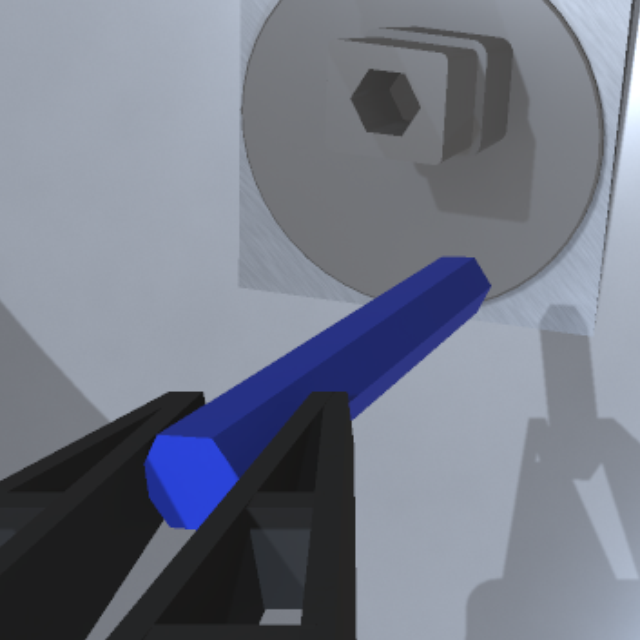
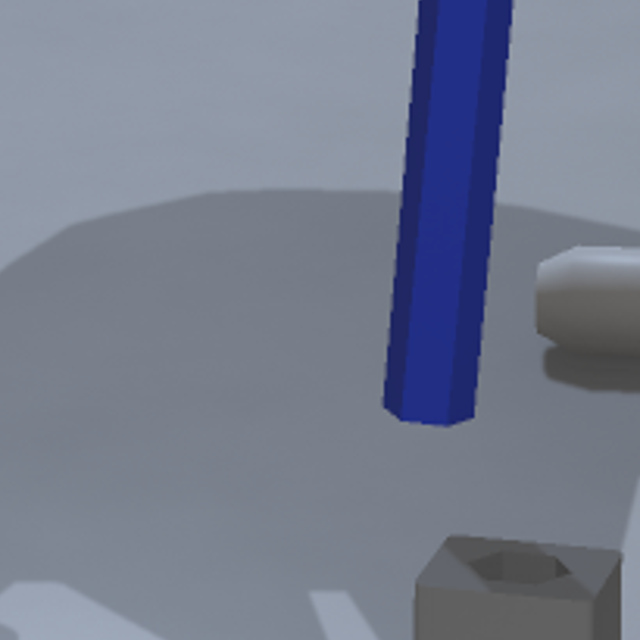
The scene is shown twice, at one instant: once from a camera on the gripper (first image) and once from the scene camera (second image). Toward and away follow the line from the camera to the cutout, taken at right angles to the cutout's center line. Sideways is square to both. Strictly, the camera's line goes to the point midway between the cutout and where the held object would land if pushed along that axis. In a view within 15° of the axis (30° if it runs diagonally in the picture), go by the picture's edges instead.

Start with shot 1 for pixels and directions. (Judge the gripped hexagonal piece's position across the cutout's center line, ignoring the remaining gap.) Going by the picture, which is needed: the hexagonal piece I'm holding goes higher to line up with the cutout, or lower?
higher
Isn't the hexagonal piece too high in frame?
No
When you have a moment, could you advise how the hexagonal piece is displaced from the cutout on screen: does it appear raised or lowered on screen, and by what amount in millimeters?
Lowered, 38 mm
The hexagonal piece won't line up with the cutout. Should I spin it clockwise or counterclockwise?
Spin it 7° clockwise.
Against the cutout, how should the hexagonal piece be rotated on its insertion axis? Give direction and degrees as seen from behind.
Clockwise 7°
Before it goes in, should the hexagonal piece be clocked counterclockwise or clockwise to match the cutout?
clockwise
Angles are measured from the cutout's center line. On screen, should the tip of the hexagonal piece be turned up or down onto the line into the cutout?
up
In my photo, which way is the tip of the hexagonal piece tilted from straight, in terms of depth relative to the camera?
Toward the camera
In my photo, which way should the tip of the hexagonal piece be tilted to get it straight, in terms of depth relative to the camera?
Away from the camera
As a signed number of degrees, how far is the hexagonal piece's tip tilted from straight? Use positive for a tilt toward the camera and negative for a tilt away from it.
+4°
